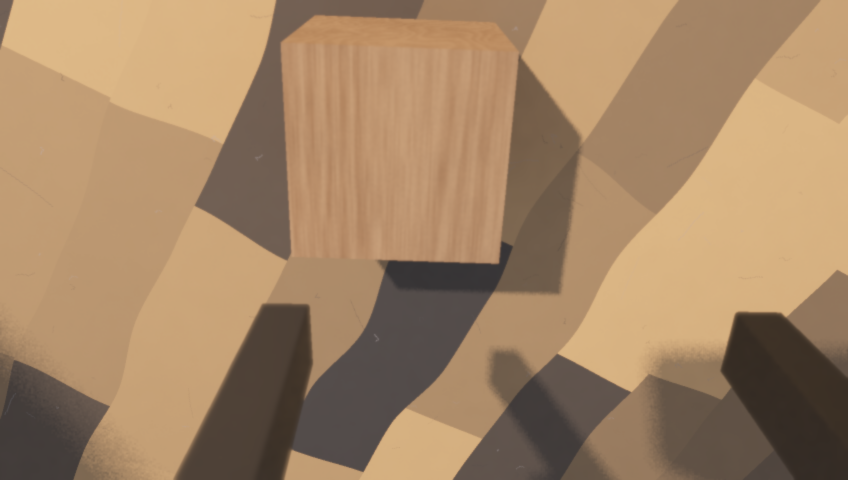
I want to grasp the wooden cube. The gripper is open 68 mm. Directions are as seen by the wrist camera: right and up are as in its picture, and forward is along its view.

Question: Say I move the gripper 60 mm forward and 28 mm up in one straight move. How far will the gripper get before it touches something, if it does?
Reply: About 46 mm

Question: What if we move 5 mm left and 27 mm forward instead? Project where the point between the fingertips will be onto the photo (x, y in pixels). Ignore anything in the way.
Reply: [478, 319]

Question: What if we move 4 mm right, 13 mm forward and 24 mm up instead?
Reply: [531, 196]

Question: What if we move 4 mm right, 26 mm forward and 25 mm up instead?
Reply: [521, 199]

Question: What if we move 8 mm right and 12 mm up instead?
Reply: [570, 263]

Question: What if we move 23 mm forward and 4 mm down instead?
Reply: [503, 343]

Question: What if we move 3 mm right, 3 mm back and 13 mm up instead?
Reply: [541, 263]

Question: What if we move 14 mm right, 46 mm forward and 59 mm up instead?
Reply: [551, 57]
